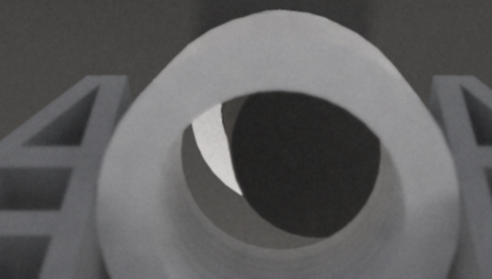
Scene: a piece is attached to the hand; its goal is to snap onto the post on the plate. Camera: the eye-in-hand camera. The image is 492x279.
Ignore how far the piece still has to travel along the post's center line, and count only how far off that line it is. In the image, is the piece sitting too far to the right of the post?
No
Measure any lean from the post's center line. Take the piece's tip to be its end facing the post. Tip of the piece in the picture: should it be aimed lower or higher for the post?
lower
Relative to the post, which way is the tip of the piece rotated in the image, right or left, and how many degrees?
Right, 7 degrees
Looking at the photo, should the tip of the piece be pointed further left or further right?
It should be pointed further left.
